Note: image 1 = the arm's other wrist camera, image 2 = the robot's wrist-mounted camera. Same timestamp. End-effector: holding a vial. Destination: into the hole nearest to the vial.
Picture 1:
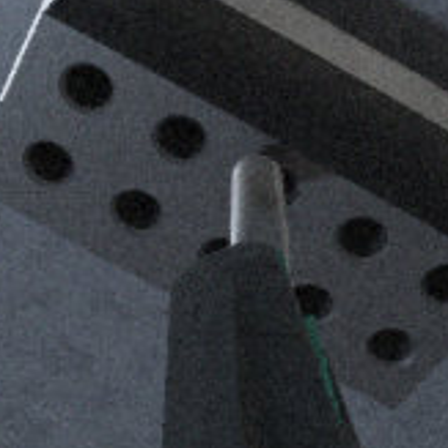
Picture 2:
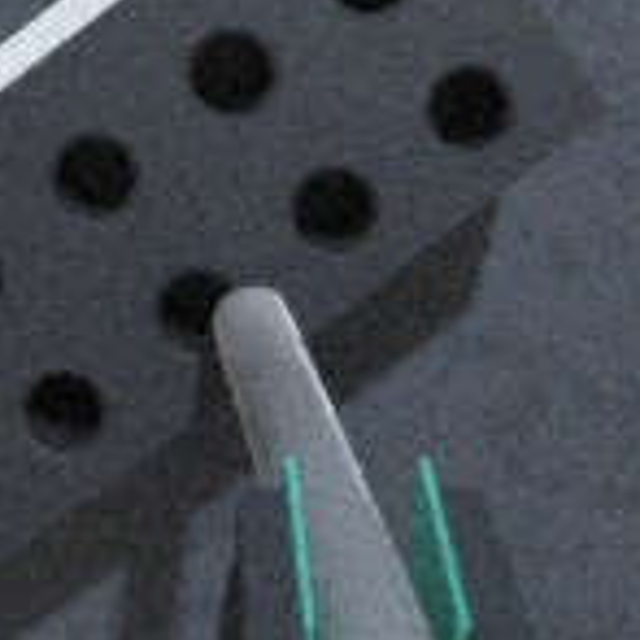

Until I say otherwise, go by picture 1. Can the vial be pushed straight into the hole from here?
Not yet. Swing the vial's back end 7° left and 13° away from the camera, pivoting on its tip. Shift the vial 4 mm right and 6 mm away from the camera. Then push it straight in.

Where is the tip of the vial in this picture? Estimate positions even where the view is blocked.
(257, 176)

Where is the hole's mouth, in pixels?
(273, 190)

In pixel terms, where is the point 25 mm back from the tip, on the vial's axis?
(258, 222)

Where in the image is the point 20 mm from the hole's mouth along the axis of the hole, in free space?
(259, 241)

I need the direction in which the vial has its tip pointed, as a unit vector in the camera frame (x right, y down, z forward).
[0.08, -0.34, 0.94]

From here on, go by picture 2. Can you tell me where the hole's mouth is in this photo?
(197, 315)

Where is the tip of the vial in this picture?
(250, 321)

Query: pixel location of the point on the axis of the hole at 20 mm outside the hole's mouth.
(199, 340)

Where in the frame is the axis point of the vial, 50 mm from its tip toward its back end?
(316, 495)

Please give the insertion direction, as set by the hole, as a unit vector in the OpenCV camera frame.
[-0.02, -0.14, 0.99]

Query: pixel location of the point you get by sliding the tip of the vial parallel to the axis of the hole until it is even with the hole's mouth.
(249, 315)

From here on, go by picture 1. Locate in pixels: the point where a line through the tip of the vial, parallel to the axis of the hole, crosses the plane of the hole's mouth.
(260, 165)
